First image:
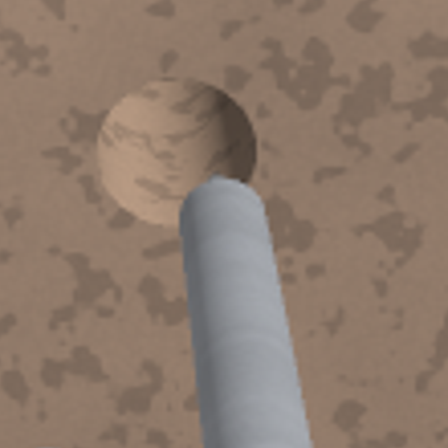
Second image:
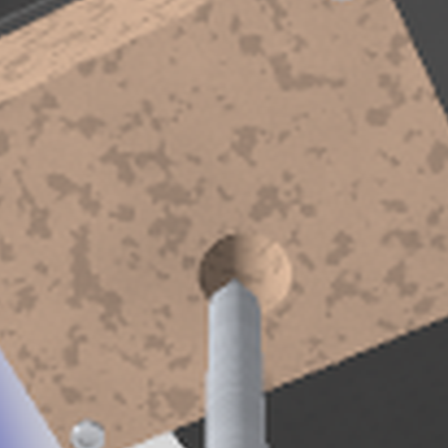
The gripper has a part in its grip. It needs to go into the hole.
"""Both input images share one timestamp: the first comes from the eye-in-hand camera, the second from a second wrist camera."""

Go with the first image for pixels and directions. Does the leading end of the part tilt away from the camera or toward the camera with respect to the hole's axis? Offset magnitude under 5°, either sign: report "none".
none
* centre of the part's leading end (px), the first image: (215, 176)
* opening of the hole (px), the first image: (176, 153)
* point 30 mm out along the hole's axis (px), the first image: (193, 295)
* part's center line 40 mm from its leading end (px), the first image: (248, 391)
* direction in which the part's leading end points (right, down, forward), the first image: [-0.02, -0.57, 0.82]
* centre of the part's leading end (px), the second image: (234, 279)
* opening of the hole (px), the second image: (245, 275)
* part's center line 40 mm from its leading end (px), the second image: (235, 421)
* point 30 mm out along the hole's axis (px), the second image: (247, 370)
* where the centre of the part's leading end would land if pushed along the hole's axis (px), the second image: (234, 259)
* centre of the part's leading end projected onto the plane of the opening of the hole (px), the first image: (210, 147)

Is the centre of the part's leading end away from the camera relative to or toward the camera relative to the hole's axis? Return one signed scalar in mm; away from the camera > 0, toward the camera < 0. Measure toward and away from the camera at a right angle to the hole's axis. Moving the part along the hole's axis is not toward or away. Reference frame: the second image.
-2.8
